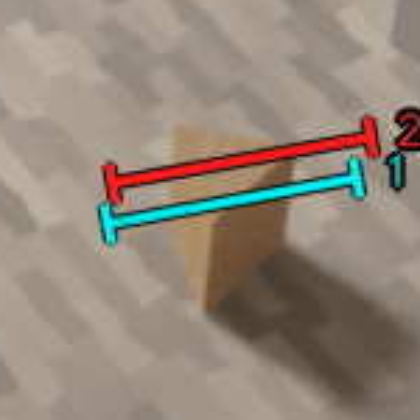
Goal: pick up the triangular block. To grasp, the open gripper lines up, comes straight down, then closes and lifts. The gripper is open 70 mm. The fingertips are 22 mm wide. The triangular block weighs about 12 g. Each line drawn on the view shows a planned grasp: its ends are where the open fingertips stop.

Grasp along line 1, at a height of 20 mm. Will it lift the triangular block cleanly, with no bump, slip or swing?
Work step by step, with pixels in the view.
Open fingertips: (107, 223) and (356, 178)
Way in: clear.
The fingers overlap it by 17 mm from their tips.
Width at the pads: 29 mm
Once gripped, the pads press on it head-on.
Weight: about 12 g
Center of mass: (223, 211), 3 mm horizontally from the middle of where it's gripped
The pads can hold that.
Answer: Yes
